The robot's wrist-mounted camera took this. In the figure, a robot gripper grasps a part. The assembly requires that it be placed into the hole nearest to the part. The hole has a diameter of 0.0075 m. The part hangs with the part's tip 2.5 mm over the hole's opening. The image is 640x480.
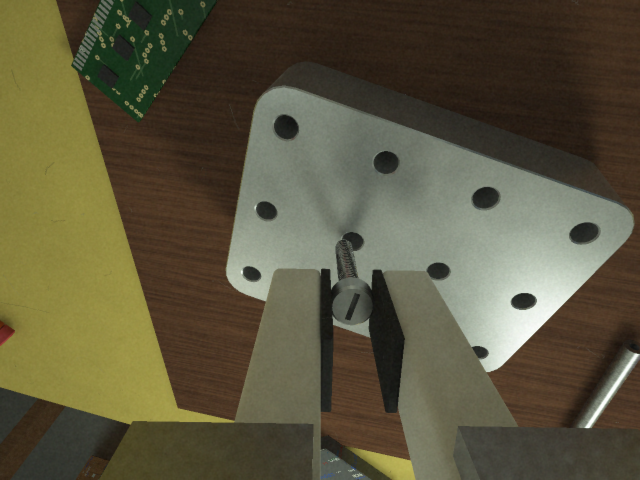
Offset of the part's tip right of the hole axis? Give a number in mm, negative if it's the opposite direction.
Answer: -2.5
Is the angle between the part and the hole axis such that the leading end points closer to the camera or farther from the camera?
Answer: Farther
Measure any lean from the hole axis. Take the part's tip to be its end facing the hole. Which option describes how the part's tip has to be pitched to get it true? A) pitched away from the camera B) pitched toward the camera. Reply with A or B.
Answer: B
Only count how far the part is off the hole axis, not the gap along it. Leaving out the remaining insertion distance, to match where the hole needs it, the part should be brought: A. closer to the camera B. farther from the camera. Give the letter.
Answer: A
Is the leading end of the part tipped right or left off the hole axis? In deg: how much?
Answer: 8° left
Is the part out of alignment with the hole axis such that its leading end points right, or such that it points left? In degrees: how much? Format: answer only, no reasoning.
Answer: 8° left
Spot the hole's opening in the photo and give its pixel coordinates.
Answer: (352, 241)
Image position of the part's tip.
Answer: (343, 247)
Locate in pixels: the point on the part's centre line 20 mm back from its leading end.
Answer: (347, 270)
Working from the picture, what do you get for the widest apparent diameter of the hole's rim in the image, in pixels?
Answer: 22
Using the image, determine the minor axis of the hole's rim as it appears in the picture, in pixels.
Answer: 17
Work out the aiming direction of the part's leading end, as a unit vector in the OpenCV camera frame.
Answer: [0.00, -0.34, 0.94]
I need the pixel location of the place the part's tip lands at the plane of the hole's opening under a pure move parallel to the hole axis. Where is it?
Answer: (344, 242)
